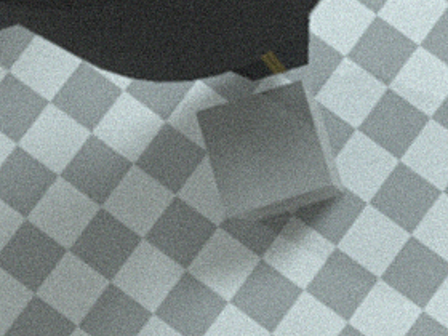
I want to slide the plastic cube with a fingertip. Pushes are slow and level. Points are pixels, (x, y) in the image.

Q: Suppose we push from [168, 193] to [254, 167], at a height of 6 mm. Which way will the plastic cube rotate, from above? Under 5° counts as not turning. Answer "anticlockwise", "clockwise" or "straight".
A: straight
